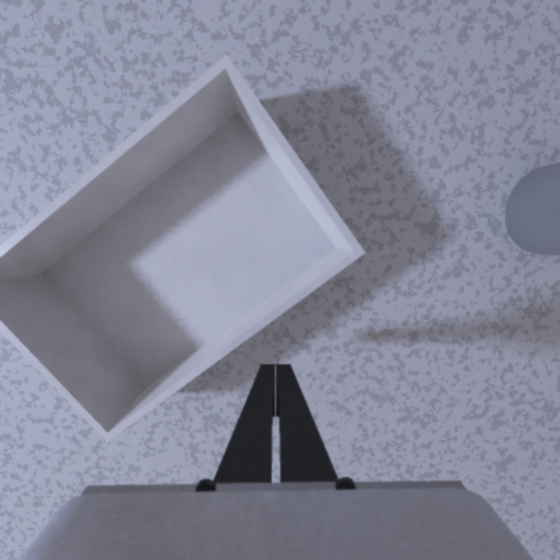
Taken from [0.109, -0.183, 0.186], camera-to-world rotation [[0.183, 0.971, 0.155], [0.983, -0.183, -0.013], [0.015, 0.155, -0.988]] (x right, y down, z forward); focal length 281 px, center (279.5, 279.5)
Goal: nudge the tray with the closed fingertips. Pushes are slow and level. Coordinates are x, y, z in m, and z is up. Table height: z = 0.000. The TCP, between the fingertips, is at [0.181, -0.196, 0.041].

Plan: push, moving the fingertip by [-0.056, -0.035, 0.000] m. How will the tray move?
It slides along with almost no turn.
